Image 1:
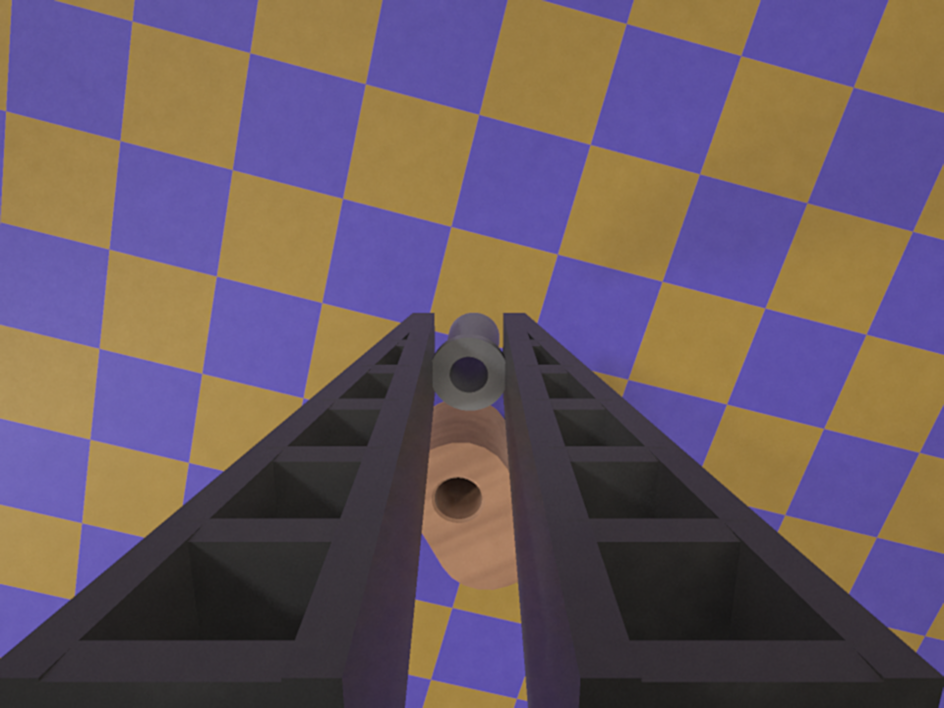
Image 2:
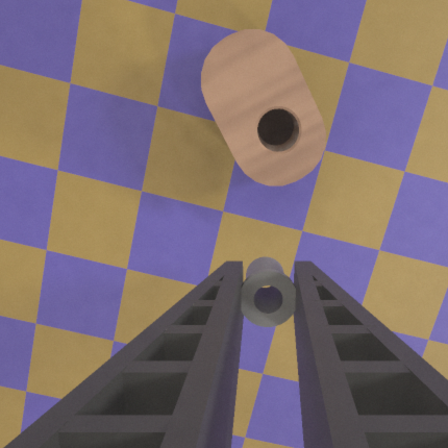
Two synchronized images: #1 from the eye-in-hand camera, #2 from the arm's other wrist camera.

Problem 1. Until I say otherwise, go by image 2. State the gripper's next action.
Move the held spacer 3 mm right and 37 mm up in the image. Then guide it straight in.
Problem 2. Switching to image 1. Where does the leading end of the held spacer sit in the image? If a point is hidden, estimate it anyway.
(474, 336)
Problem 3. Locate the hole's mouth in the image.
(458, 499)
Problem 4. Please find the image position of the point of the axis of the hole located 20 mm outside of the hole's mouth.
(454, 552)
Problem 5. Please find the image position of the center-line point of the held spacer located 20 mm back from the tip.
(469, 373)
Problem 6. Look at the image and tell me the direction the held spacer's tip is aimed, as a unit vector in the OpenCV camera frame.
[0.05, -0.34, 0.94]
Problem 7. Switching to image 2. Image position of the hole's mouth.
(278, 130)
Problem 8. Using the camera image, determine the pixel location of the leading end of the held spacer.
(265, 275)
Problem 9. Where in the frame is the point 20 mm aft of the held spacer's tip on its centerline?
(268, 298)
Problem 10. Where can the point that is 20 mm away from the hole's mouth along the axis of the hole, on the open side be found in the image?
(281, 135)
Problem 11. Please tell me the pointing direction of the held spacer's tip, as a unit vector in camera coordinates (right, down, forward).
[-0.05, -0.30, 0.95]
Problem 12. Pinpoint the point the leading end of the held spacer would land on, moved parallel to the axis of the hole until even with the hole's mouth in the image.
(264, 275)
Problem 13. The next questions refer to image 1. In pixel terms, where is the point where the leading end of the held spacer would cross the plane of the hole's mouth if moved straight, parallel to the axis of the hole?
(474, 336)
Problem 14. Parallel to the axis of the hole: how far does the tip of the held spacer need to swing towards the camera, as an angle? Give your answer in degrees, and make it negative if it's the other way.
-1
